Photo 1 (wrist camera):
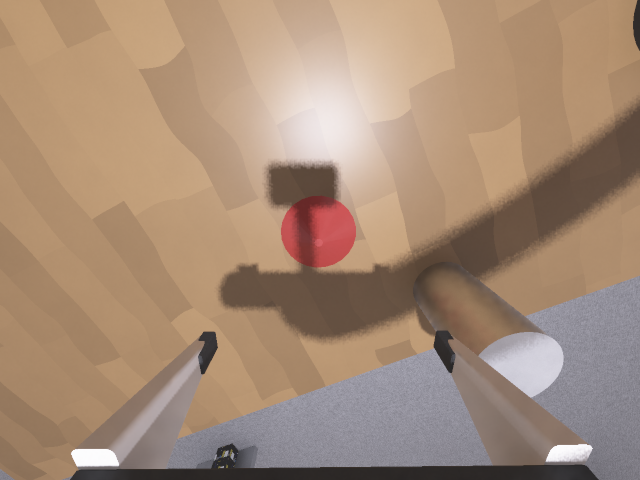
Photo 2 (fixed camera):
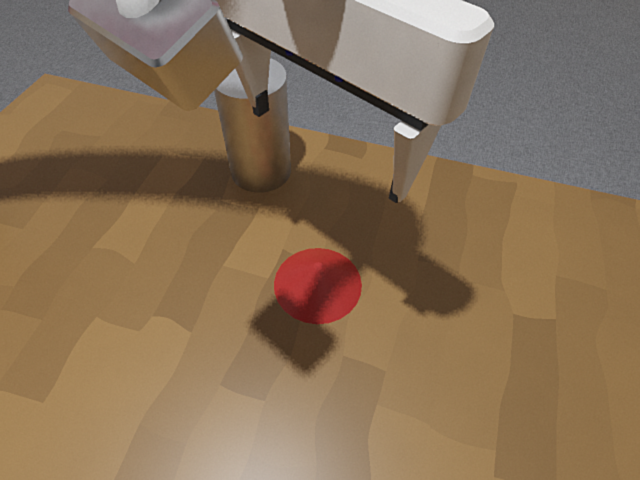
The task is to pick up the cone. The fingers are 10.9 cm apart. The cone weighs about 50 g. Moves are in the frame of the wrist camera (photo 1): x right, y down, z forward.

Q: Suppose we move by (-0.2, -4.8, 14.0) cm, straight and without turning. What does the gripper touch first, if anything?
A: Nothing

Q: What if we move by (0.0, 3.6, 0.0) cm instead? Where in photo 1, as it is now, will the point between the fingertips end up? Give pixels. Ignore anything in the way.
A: (326, 410)

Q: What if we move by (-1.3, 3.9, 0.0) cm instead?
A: (299, 416)
